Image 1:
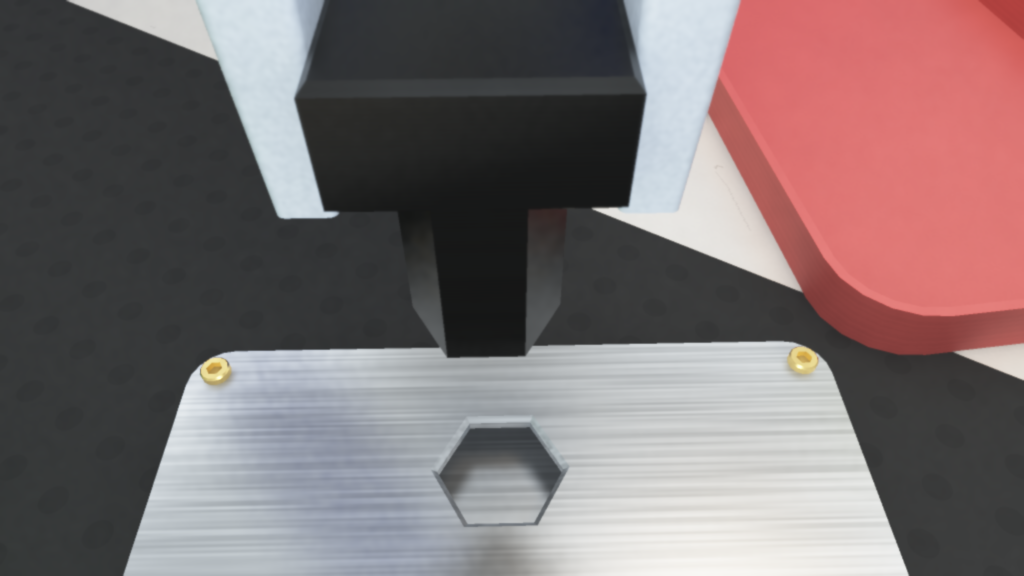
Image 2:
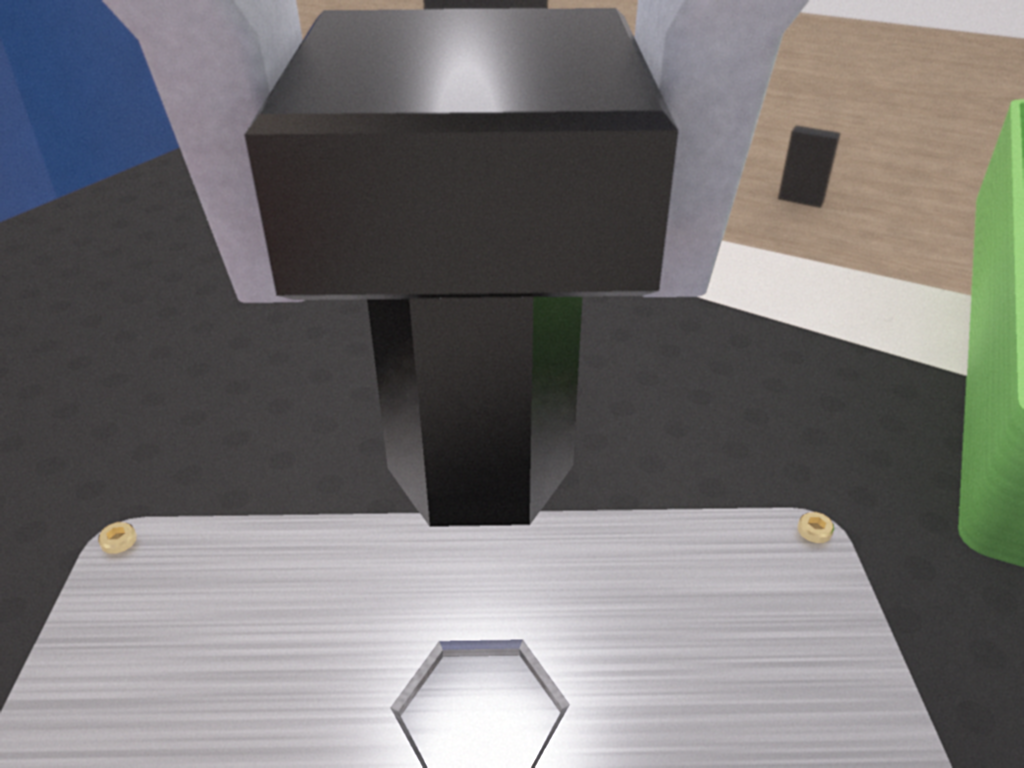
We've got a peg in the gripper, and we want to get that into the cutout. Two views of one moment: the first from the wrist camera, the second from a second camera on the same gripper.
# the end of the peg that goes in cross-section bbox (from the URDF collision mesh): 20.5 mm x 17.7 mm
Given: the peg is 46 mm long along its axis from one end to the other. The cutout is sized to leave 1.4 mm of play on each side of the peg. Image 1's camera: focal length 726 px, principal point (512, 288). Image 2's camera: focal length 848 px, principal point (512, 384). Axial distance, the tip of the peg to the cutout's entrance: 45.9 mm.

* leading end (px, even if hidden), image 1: (486, 310)
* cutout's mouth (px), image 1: (500, 468)
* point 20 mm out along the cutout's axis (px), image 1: (498, 410)
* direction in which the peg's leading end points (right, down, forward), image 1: [0.00, 0.66, 0.75]
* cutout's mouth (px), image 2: (480, 706)
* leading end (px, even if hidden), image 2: (480, 474)
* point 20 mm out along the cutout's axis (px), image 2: (476, 619)
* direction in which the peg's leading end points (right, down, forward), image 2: [0.00, 0.79, 0.61]
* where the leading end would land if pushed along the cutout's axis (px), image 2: (488, 706)
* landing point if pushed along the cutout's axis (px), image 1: (494, 467)
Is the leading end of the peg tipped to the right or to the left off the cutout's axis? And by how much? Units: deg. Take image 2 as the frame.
right, 0.1°
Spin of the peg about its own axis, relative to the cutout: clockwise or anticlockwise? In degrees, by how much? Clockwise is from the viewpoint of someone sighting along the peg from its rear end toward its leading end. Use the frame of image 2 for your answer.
0.0°
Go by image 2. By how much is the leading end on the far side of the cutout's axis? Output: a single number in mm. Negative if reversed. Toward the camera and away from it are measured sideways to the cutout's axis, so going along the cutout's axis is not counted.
0
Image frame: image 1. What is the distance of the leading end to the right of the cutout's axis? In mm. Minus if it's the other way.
-1
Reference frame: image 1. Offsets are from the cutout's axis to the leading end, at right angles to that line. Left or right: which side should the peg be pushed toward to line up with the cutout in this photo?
right
